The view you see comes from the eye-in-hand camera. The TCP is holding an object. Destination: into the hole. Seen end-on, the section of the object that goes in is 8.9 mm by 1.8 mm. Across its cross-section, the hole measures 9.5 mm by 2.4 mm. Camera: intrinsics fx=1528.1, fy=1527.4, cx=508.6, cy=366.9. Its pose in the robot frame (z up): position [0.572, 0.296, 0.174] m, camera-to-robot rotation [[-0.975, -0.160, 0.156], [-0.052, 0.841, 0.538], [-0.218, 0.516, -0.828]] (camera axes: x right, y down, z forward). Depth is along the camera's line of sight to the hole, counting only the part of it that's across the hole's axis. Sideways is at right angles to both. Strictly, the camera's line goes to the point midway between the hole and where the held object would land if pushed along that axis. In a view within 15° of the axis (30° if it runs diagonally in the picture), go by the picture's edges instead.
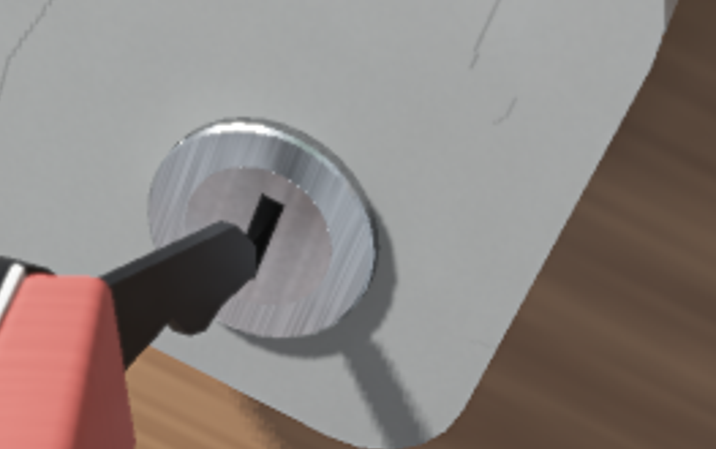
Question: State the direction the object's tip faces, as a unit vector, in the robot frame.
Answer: [-0.25, 0.12, -0.96]
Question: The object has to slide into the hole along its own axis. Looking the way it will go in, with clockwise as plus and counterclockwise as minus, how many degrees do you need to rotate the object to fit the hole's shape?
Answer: +22°
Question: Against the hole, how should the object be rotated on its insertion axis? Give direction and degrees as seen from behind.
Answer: Clockwise 22°
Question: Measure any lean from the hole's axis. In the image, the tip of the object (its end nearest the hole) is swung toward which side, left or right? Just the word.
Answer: right
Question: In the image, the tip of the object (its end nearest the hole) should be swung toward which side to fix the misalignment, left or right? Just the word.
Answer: left
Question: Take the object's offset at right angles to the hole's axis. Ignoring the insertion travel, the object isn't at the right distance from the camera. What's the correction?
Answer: Move it farther from the camera.
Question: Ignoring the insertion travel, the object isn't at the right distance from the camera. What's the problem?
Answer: It's too close to the camera.
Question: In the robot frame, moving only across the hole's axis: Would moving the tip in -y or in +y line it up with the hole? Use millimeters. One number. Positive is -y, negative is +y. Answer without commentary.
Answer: -0.4
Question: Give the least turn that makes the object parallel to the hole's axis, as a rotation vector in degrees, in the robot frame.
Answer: [-7, -15, 0]
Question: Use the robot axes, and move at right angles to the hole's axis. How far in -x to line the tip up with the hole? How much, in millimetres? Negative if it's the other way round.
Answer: -0.9
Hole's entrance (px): [258, 237]
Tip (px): [248, 258]
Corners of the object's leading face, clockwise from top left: [240, 242], [256, 247], [256, 273], [240, 269]
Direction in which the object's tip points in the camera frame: [0.45, -0.36, 0.82]
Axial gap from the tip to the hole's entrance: 4.9 mm
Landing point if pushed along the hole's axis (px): [266, 234]
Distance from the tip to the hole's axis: 1.0 mm
